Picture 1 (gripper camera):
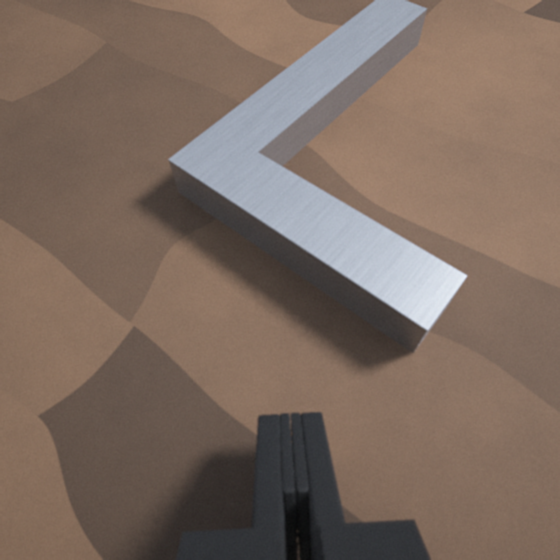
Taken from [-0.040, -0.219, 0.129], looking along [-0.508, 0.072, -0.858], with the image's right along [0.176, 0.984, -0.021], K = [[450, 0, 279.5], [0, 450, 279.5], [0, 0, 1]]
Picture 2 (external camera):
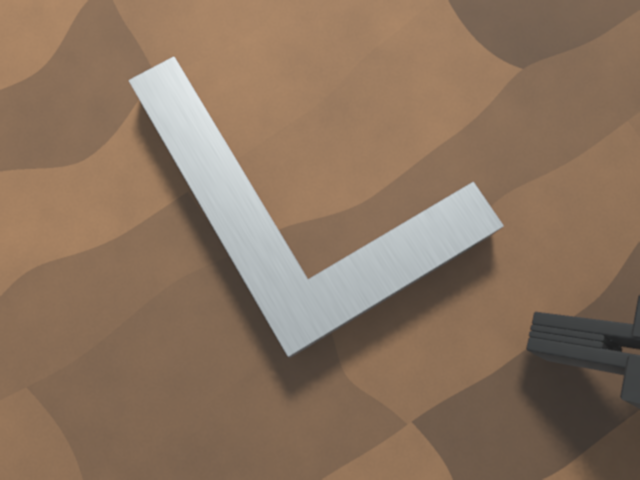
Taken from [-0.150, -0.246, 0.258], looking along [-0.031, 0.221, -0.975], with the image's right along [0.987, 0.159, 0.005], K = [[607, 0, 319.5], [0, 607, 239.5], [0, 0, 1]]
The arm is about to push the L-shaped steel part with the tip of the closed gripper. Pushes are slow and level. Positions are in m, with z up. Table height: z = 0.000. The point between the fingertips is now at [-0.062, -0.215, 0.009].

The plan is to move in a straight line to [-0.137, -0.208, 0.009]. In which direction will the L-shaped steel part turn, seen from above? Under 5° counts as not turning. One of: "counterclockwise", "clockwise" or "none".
none

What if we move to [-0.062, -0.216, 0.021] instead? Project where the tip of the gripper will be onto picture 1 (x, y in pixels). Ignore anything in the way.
[287, 435]

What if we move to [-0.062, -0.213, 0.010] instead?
[299, 443]

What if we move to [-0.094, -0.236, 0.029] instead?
[184, 313]
